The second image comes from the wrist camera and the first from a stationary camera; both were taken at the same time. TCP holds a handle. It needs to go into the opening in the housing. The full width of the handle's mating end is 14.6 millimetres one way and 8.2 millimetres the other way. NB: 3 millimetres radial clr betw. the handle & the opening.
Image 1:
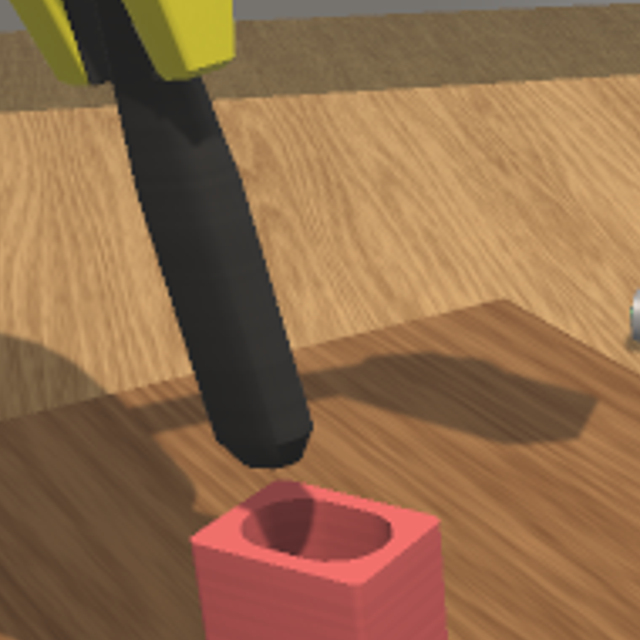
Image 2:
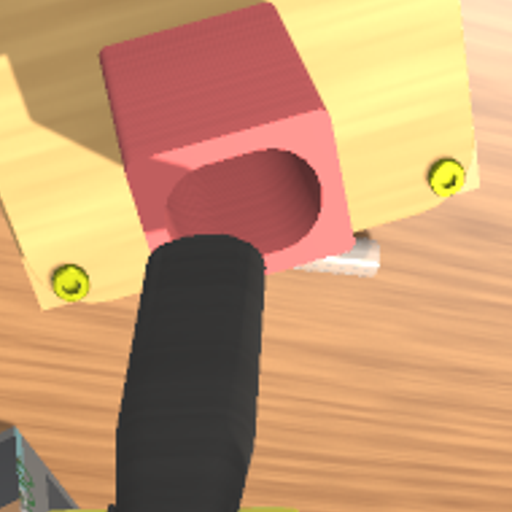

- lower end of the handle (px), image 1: (272, 460)
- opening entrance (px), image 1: (316, 529)
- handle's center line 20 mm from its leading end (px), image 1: (227, 314)
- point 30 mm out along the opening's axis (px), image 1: (293, 315)
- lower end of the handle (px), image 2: (208, 252)
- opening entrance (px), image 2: (244, 209)
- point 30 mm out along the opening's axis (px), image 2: (288, 333)
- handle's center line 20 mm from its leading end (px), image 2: (196, 346)
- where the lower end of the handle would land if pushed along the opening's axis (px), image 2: (198, 219)
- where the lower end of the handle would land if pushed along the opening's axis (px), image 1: (280, 518)
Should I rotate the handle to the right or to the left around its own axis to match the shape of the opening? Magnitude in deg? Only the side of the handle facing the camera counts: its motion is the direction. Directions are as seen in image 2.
7° left
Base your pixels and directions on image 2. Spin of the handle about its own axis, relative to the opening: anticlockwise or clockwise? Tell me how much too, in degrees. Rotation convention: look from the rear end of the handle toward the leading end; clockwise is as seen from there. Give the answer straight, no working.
7° clockwise
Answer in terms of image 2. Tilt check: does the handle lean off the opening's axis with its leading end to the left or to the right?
right
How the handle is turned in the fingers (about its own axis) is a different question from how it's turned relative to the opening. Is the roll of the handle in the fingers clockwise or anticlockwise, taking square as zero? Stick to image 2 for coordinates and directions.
anticlockwise
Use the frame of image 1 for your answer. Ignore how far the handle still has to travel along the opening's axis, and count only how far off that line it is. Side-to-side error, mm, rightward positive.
-4.5 mm
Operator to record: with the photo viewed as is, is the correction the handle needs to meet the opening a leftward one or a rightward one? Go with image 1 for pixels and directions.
Rightward
